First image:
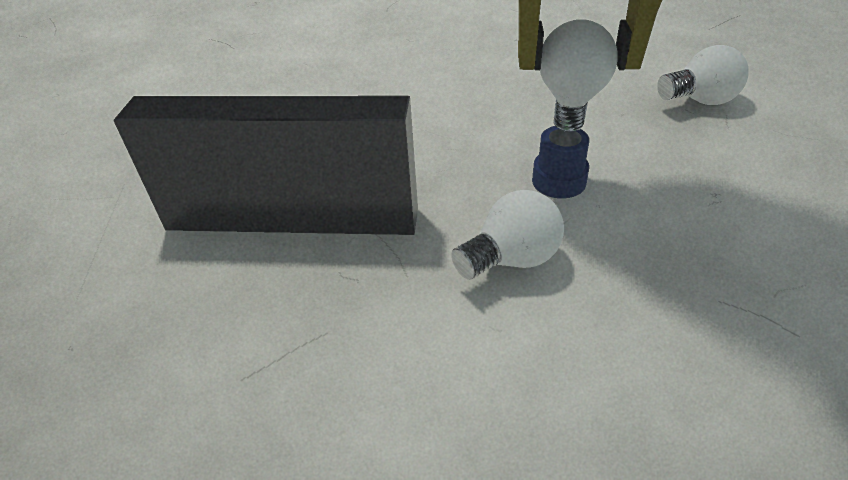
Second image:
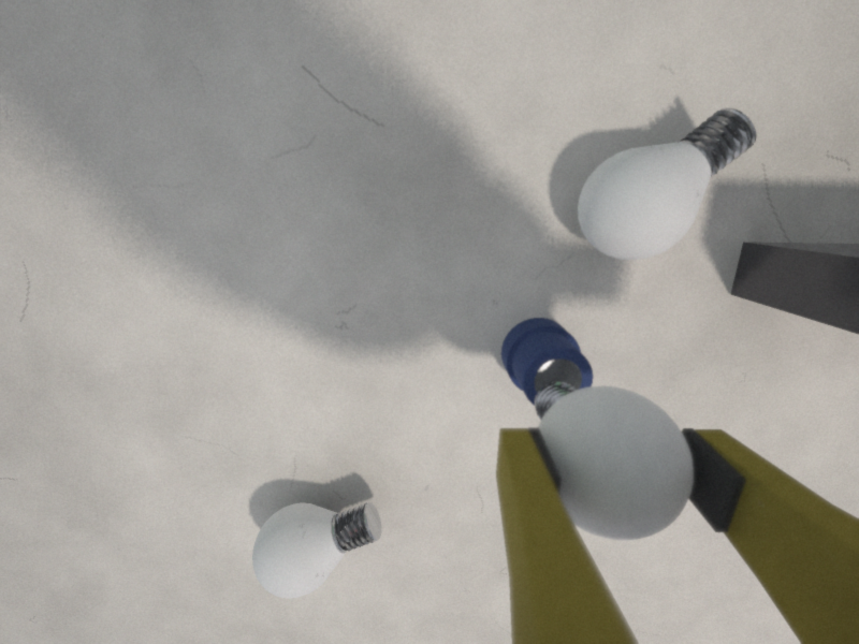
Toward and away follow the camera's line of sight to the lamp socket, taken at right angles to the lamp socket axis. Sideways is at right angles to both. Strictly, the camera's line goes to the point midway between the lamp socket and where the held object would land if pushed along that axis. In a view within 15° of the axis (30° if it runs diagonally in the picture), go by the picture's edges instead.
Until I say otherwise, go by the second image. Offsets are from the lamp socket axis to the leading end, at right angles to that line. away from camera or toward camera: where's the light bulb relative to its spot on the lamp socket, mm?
away from camera, 3.0 mm

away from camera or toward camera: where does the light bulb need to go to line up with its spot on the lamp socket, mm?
toward camera, 3.0 mm

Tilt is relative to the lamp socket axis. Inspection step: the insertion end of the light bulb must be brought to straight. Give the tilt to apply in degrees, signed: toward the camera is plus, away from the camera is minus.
5°

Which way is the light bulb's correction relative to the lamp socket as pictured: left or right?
Right

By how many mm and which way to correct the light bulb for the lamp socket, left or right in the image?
4.0 mm right

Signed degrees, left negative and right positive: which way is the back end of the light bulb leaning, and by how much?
+5°

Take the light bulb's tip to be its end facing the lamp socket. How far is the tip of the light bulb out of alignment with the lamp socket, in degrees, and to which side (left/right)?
5 degrees, left

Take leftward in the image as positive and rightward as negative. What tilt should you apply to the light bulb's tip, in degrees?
-5°
